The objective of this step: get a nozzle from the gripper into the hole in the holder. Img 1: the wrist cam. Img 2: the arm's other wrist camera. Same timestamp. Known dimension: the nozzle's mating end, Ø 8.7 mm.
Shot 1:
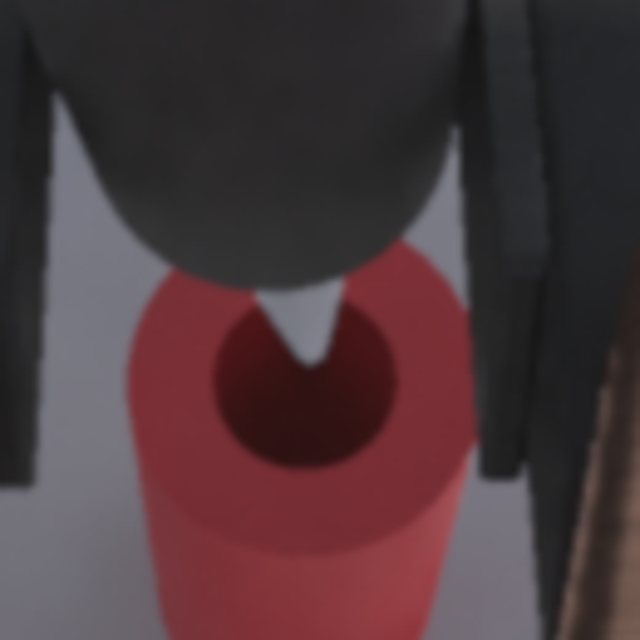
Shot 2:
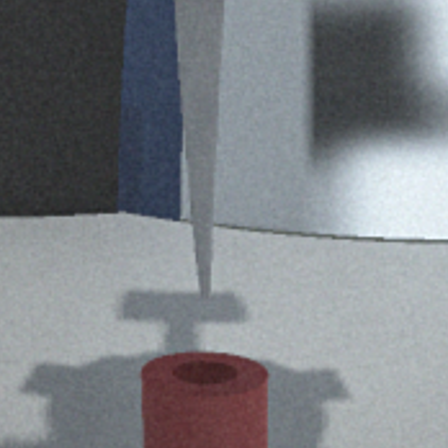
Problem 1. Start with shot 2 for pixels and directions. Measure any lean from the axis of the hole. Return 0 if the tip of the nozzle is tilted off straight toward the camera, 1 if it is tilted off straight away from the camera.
1

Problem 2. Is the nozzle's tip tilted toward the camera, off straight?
No.

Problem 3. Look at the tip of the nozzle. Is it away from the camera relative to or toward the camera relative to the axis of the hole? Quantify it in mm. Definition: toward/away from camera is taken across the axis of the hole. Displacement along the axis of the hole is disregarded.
Toward, 2.5 mm

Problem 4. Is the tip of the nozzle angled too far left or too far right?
Too far right
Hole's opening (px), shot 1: [305, 379]
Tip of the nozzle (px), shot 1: [309, 346]
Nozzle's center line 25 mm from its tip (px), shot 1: [295, 261]
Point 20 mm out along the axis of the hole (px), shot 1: [309, 278]
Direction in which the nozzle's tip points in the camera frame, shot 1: [0.00, 0.29, 0.96]
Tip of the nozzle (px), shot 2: [205, 296]
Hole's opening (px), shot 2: [204, 372]
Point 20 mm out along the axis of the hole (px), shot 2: [204, 268]
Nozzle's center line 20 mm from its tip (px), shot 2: [201, 185]
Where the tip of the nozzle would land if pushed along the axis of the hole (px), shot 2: [205, 377]
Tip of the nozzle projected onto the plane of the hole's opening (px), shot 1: [306, 419]
